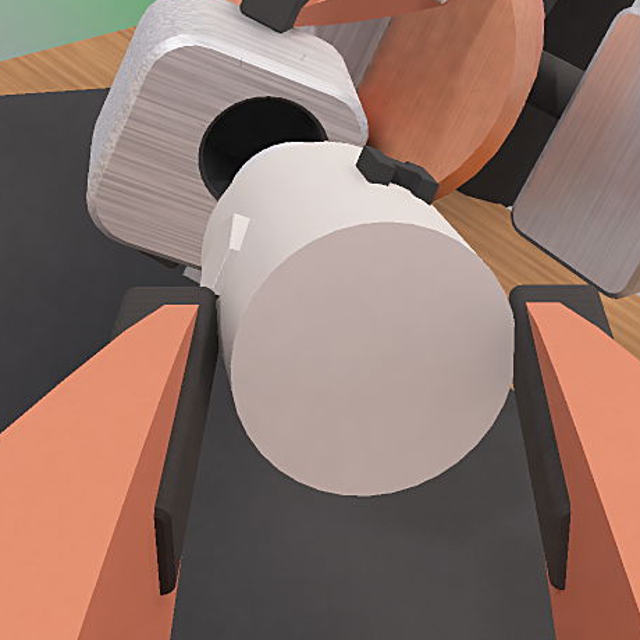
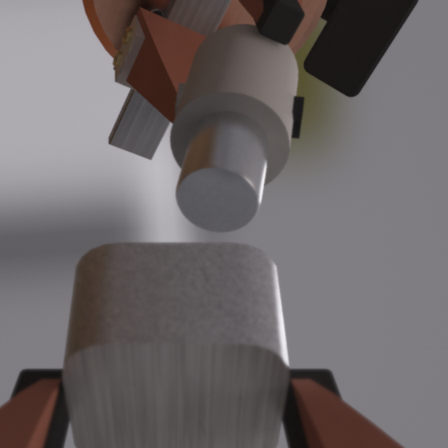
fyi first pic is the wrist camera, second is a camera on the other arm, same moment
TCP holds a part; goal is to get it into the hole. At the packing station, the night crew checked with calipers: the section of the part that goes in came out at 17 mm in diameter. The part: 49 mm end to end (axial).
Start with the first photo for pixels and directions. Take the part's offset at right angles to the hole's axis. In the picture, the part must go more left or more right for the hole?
More left
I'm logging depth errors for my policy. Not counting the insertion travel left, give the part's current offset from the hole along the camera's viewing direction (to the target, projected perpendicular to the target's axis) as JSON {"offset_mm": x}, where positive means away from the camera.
{"offset_mm": -4}
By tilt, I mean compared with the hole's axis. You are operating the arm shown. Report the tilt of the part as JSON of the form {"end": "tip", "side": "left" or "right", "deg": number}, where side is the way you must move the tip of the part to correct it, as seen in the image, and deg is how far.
{"end": "tip", "side": "right", "deg": 5}
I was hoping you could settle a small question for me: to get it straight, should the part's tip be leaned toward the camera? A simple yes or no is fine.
Yes
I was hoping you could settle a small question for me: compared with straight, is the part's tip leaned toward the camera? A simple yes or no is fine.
No
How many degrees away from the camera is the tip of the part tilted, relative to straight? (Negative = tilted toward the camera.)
9°
